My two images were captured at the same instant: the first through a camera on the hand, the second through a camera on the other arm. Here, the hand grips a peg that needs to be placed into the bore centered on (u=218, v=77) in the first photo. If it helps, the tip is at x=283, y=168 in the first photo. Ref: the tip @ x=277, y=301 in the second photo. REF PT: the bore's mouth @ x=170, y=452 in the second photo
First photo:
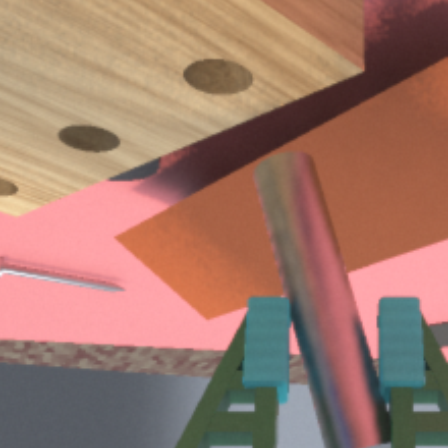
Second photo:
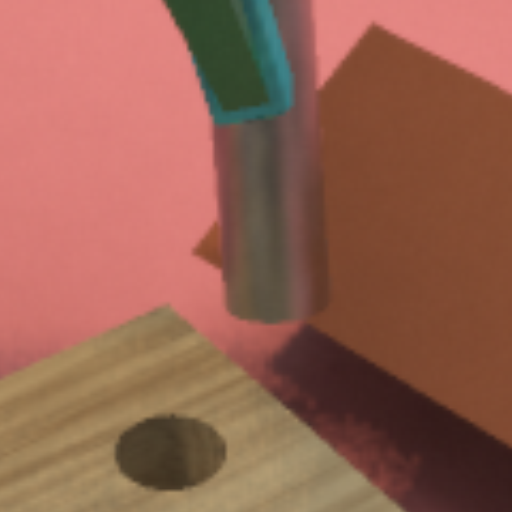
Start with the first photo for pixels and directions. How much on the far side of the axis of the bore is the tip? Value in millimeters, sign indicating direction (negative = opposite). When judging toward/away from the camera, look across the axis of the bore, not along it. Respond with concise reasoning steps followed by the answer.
The first photo: tip at x=283, y=168, bore at x=218, y=77
The second photo: tip at x=277, y=301, bore at x=170, y=452
Let g be the gap along the axis, d the offset away from the first photo's camera, and s the offset to the right in the first photo
s ≈ 10.5 mm
In the first photo it looks 13.3 mm out along the axis: 0.86 g + 0.5 d - 0.02 s = 13.3
In the second photo it looks 10.3 mm across the axis (right is positive): 0.98 d + 0.18 s = 10.3
Solving: g = 10.7 mm, d = 8.6 mm
Answer: +8.6

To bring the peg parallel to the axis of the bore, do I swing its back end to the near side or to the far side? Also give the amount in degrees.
Far side, 6°
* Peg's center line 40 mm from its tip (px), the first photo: x=350, y=407
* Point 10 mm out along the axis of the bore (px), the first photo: x=215, y=137
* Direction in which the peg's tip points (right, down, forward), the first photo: [-0.26, -0.90, 0.36]
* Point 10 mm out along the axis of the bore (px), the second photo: x=169, y=370
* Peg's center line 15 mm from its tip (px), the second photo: x=267, y=152
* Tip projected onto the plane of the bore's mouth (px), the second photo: x=276, y=388
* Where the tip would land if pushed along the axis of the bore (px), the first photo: x=284, y=108
